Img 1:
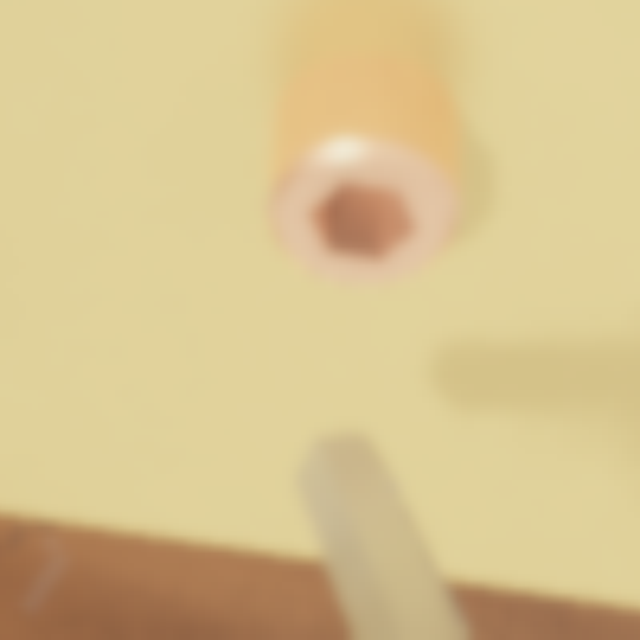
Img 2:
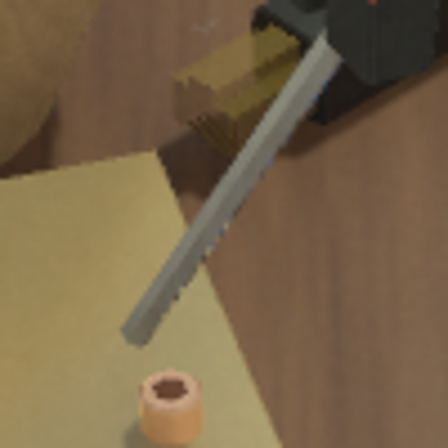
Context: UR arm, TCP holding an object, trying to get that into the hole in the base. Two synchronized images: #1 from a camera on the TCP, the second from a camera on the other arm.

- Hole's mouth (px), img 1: [362, 221]
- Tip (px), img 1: [341, 474]
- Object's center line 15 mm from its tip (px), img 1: [389, 582]
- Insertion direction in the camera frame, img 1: [0.00, -0.50, 0.87]
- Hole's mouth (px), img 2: [170, 389]
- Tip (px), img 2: [132, 338]
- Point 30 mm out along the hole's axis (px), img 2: [158, 164]
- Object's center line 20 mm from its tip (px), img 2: [231, 194]
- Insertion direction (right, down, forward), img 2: [-0.01, 0.62, 0.78]
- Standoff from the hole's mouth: 8 mm
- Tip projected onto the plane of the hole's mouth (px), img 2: [136, 397]
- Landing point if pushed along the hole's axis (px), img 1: [348, 301]
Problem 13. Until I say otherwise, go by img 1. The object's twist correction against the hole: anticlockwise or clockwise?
The twist correction is clockwise.
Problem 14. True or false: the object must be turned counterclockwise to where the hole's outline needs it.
False
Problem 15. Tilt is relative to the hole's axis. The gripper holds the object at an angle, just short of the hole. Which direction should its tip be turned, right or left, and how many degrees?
Right, 6.3 degrees
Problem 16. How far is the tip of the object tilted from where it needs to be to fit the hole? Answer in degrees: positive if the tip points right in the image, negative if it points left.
-6.3°
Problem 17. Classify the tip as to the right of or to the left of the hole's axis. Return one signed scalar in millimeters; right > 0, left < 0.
0
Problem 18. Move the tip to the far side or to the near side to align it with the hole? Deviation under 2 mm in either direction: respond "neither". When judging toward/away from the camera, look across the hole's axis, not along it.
Near side
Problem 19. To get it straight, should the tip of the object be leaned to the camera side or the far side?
Lean it 32.8° to the camera side.
